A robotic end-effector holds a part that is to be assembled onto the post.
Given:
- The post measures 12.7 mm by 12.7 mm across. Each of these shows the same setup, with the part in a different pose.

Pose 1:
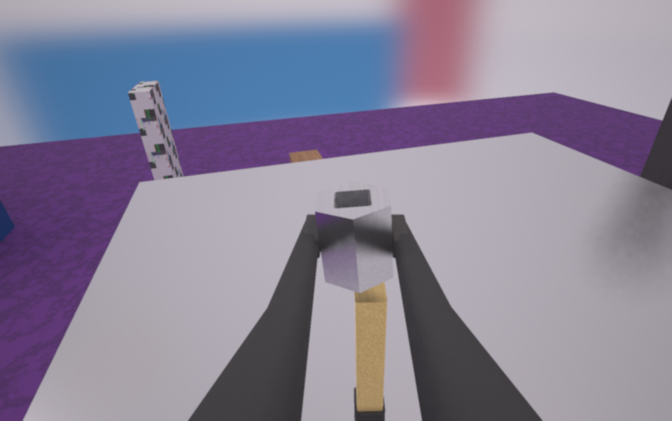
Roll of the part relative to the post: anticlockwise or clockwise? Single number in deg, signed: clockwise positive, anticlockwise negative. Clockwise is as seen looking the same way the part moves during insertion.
1
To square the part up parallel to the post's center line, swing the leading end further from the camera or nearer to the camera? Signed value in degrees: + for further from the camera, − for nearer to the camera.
1
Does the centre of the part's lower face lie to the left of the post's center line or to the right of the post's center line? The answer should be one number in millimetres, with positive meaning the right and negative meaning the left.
-5
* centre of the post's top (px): [370, 291]
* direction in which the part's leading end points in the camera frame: [0.09, 0.88, 0.48]

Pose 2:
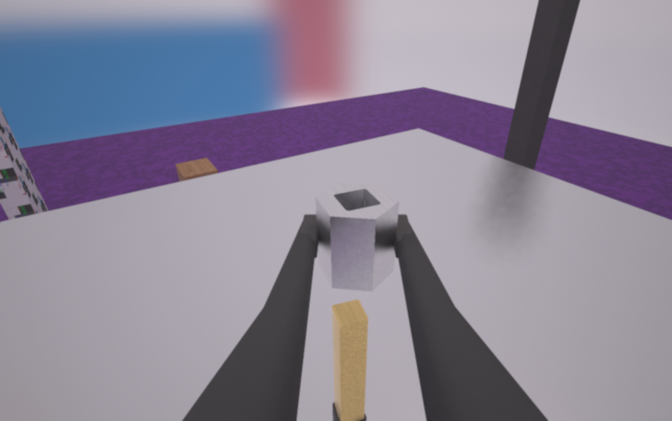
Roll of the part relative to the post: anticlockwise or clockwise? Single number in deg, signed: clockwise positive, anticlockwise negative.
-5
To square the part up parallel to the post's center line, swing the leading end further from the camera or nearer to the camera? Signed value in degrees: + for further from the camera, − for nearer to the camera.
0
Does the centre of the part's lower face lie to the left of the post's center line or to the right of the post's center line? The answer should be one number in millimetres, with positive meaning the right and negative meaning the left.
2
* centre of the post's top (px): [349, 312]
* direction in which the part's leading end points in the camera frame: [0.00, 0.87, 0.50]

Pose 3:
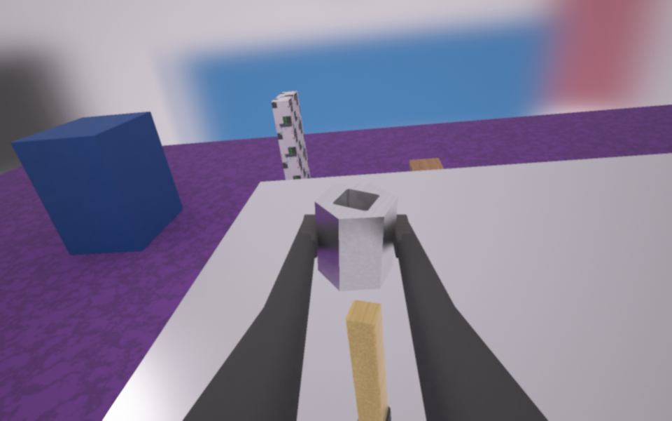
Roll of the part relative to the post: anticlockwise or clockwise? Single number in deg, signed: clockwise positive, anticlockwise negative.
6
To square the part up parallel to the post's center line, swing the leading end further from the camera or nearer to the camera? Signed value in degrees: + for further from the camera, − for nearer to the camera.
-3
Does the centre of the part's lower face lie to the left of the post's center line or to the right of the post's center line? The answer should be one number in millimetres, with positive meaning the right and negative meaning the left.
-1
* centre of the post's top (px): [363, 311]
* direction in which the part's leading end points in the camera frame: [0.00, 0.87, 0.50]

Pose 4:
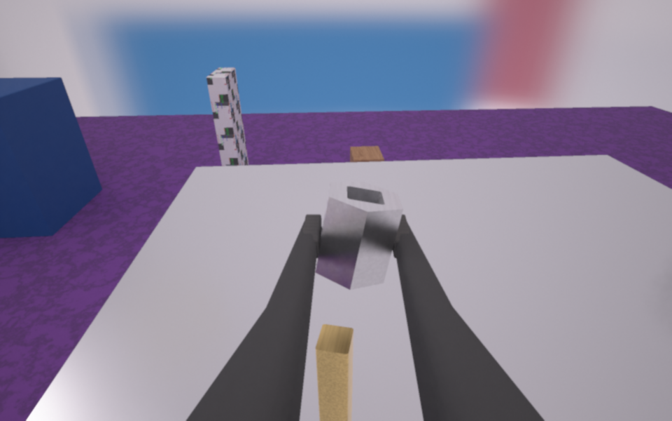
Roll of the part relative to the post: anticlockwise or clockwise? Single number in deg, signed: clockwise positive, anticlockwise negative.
-10
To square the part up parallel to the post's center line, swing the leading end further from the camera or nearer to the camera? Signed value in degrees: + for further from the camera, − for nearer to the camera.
7
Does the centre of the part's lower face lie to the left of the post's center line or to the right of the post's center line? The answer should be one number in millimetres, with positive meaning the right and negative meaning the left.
6
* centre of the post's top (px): [334, 338]
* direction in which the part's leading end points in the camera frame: [-0.18, 0.90, 0.39]

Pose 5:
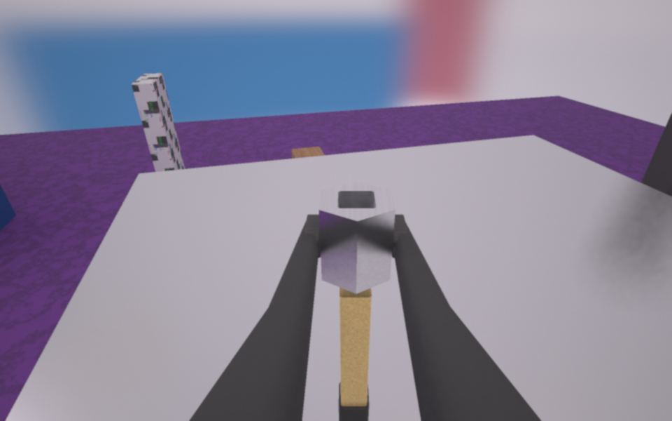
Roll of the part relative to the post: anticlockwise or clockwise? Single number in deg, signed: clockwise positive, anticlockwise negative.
0
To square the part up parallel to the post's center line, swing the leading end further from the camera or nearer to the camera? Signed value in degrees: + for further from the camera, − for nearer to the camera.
0
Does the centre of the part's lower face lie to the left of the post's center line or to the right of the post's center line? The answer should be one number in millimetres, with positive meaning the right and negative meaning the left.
0
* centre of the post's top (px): [355, 286]
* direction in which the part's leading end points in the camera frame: [0.00, 0.87, 0.50]

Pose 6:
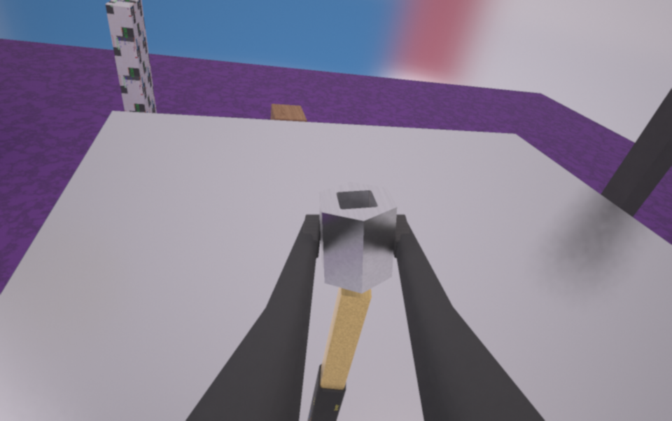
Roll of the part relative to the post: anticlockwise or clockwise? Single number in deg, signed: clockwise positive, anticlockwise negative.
-8
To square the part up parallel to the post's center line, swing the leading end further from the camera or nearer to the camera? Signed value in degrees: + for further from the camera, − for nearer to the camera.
3
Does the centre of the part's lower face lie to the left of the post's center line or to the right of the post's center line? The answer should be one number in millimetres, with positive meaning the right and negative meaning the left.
-2
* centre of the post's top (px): [356, 285]
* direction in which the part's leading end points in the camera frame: [0.00, 0.87, 0.50]

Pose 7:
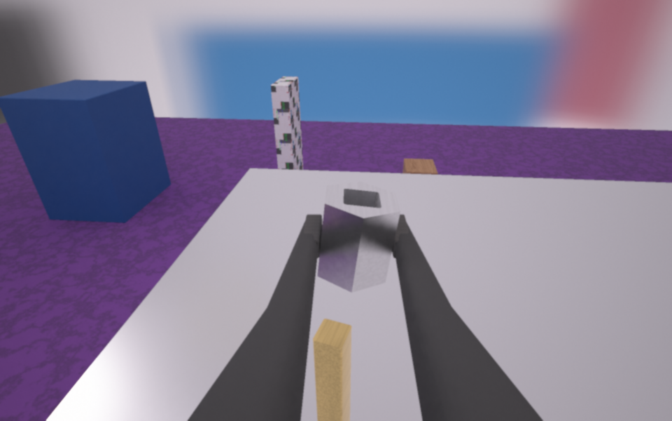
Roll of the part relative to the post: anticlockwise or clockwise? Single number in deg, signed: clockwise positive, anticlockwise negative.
-19
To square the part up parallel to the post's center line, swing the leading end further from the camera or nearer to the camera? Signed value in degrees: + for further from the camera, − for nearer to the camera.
1
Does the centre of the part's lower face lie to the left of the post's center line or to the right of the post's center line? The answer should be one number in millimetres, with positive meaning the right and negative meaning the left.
7
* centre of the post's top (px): [332, 332]
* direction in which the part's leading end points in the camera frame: [-0.12, 0.88, 0.46]

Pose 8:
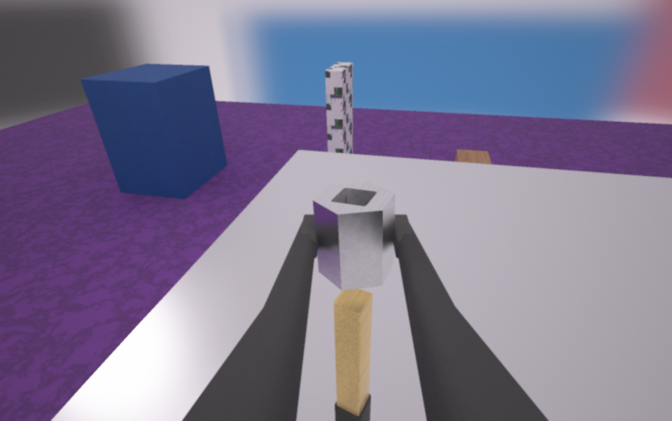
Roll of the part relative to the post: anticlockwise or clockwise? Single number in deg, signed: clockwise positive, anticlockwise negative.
-5
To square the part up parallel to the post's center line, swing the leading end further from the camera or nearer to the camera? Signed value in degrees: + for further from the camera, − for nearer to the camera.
4
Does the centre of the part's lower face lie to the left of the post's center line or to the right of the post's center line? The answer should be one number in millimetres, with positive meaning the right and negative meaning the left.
1
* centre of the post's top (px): [353, 298]
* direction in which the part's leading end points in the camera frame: [0.04, 0.90, 0.44]
